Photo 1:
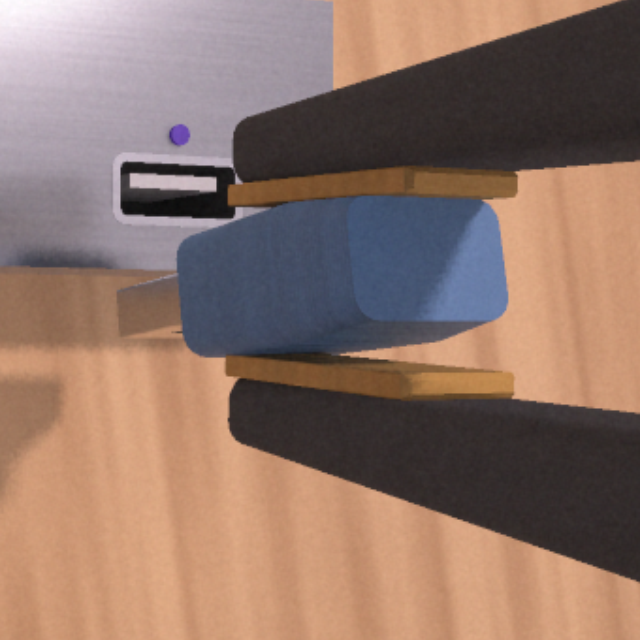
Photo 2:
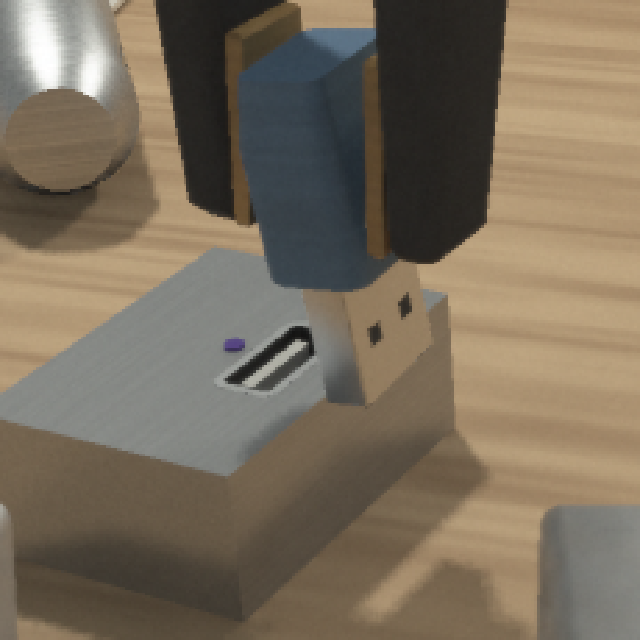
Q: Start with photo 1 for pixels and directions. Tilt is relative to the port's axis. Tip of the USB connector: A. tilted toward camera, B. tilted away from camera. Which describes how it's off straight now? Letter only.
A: B
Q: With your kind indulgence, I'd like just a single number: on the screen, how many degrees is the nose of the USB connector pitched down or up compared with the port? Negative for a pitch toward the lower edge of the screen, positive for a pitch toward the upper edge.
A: -7°
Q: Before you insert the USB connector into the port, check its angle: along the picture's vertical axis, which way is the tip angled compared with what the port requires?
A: Down
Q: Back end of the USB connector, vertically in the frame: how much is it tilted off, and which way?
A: 7°, up
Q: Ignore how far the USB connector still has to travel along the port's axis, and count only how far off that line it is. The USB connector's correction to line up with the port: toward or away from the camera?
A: Away
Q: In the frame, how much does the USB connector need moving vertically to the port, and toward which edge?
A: 11.6 mm, toward the top edge
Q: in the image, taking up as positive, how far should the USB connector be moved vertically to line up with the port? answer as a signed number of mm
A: +11.6 mm
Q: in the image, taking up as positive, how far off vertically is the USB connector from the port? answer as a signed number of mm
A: -11.6 mm
